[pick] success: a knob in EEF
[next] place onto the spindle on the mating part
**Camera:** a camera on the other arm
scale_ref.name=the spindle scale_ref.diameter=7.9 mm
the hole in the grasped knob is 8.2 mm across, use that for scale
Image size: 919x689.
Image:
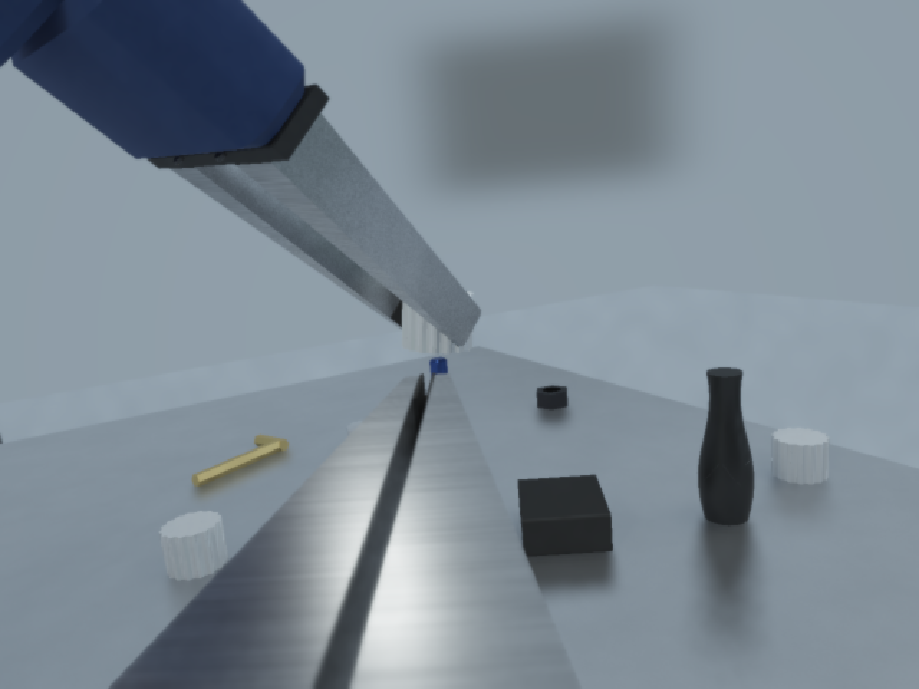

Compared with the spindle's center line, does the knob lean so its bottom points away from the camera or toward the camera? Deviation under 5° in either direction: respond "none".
none
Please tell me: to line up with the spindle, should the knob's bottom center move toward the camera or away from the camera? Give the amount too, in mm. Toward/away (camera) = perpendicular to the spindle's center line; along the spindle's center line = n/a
Unclear from this view: somewhere between 7.0 mm toward and 5.0 mm away. I'd look again from closer, or from another side.
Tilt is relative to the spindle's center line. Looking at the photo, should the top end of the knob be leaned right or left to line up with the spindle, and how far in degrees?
Left, 7°
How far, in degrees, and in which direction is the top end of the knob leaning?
7° to the right
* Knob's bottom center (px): (437, 346)
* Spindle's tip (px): (437, 358)
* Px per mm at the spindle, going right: 2.3
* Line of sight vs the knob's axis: 79°
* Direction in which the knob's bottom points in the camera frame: [-0.03, 0.98, 0.19]
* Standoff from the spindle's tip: 5.7 mm
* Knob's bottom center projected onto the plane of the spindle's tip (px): (438, 359)
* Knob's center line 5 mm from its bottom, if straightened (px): (436, 335)
